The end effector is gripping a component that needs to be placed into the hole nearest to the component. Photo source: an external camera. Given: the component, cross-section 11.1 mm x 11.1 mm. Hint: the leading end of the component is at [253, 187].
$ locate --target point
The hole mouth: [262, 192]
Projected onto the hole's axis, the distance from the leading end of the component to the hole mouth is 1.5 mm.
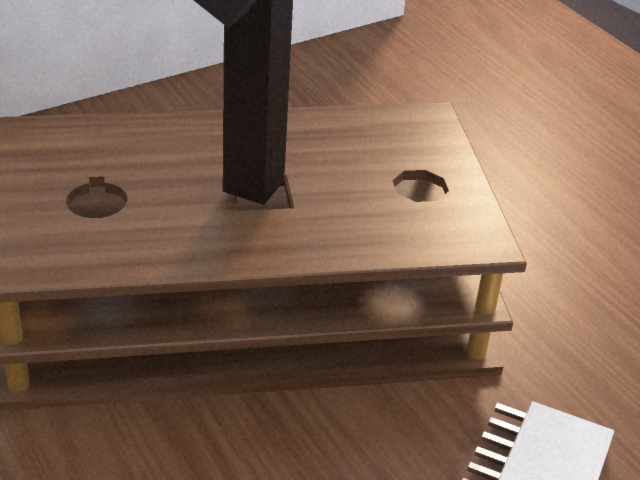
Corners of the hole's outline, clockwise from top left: [233, 178], [284, 176], [291, 206], [239, 209]
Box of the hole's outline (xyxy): [233, 176, 291, 209]
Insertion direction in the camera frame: [-0.06, 0.78, 0.62]
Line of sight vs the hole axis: 54°
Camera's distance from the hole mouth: 27.2 cm
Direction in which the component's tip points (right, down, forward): [-0.06, 0.78, 0.62]
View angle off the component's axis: 54°
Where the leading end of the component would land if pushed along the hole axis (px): [253, 192]
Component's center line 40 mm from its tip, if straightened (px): [257, 40]
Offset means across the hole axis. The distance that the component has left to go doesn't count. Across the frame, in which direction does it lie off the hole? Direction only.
left
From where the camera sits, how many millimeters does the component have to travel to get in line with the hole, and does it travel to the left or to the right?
2.2 mm, to the right
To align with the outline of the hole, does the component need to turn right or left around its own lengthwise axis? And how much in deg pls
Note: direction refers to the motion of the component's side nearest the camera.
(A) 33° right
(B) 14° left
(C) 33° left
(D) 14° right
A
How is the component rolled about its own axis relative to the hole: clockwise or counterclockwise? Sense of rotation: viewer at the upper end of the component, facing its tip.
Clockwise
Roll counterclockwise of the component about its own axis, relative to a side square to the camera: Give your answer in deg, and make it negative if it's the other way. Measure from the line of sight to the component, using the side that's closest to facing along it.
-26
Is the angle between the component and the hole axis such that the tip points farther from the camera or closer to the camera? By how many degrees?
0°
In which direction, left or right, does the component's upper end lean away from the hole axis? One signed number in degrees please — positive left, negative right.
0
